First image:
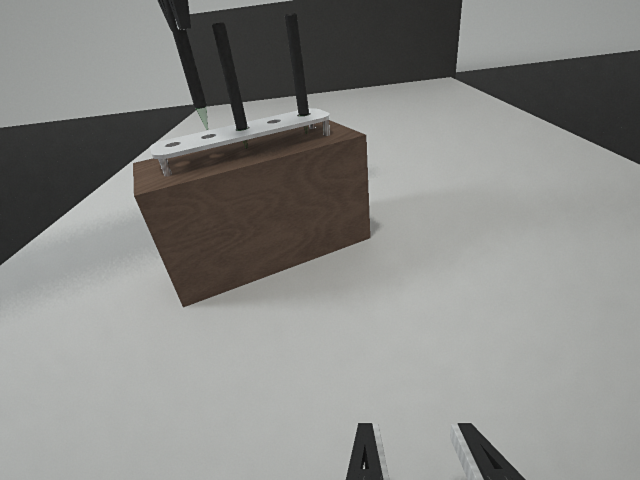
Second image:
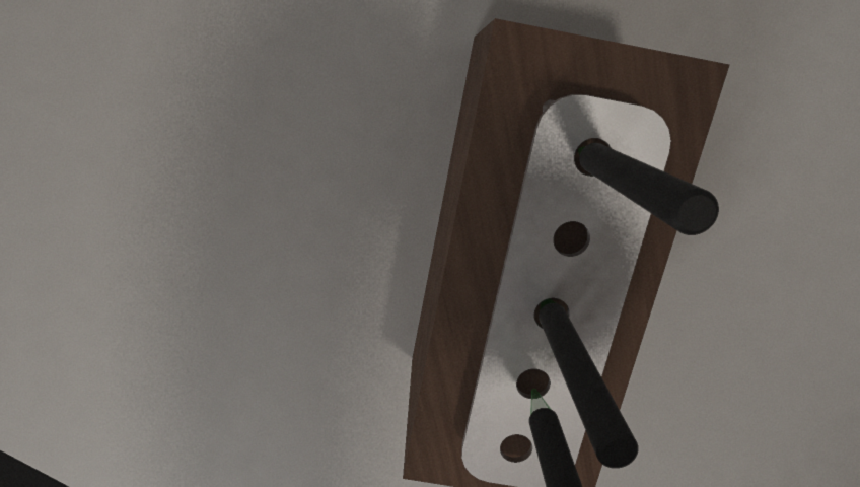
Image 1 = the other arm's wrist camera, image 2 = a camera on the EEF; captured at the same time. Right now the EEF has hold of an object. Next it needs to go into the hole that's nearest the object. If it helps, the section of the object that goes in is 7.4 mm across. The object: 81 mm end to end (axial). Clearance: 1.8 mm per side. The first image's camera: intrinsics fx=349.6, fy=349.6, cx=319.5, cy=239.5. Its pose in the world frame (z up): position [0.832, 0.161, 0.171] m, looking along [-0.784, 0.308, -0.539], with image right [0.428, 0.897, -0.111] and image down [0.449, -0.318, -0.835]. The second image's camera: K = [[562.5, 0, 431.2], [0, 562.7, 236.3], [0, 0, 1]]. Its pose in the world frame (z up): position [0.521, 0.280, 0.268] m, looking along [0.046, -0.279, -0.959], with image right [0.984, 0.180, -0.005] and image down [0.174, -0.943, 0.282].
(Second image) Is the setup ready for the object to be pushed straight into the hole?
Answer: Yes. It's lined up and straight, so slide it straight in.
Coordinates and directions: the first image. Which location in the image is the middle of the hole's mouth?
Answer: [208, 136]
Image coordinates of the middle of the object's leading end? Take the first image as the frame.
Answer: [207, 129]
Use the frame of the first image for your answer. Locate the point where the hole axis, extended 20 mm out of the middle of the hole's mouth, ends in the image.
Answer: [200, 107]
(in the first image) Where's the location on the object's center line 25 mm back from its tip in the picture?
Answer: [196, 92]
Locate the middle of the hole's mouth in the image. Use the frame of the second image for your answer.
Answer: [533, 384]
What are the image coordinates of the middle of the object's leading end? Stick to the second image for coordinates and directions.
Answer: [534, 390]
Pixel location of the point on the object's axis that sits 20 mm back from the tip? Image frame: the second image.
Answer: [546, 429]
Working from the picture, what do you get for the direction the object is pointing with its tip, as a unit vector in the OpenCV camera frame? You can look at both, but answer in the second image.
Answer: [0.01, -0.28, 0.96]
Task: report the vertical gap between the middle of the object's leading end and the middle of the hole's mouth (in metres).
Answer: 0.005 m
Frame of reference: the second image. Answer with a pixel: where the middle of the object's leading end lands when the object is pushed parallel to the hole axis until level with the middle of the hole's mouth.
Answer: [531, 382]
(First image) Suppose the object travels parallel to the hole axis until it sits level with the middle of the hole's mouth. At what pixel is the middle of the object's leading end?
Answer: [209, 136]
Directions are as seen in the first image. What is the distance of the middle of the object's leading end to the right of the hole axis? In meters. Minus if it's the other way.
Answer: 0.000
